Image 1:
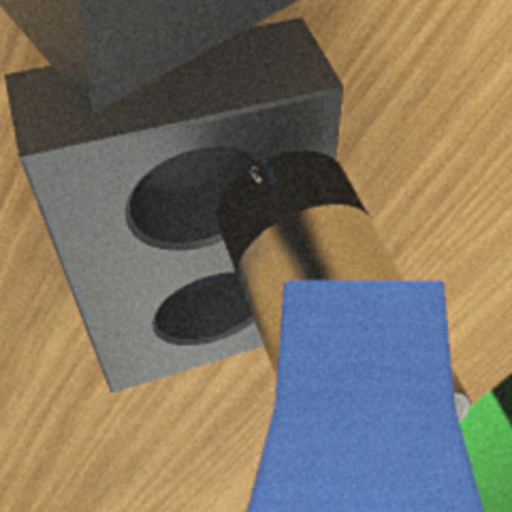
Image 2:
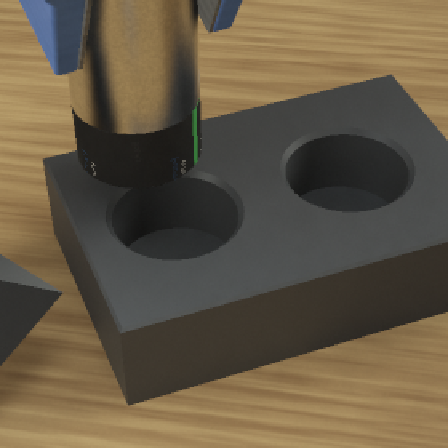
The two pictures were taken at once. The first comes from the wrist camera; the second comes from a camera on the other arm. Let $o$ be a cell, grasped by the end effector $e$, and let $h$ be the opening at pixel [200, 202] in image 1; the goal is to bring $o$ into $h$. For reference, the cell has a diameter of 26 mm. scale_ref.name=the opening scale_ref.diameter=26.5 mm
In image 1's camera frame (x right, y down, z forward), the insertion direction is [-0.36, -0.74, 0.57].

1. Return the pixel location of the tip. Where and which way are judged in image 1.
x=281, y=200
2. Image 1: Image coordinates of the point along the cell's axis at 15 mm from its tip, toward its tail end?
x=310, y=260
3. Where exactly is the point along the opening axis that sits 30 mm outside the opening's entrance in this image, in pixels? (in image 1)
x=248, y=330
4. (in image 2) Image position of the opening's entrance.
x=174, y=212
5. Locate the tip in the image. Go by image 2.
x=139, y=150
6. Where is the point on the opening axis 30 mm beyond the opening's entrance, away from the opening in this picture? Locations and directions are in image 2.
x=168, y=88
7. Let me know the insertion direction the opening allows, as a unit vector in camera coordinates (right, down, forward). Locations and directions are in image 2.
[0.03, 0.65, 0.76]
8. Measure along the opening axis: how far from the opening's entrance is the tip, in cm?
0.66 cm
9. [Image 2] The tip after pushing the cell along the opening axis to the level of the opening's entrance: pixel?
x=141, y=175
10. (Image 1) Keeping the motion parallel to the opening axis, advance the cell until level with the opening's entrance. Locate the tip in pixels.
x=270, y=175
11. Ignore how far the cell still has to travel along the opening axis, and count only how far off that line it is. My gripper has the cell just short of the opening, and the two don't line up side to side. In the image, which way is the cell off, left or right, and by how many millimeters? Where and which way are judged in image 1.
Right, 14.4 mm
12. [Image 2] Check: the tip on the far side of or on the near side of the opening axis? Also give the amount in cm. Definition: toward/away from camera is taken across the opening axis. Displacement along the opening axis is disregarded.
far side, 1.29 cm
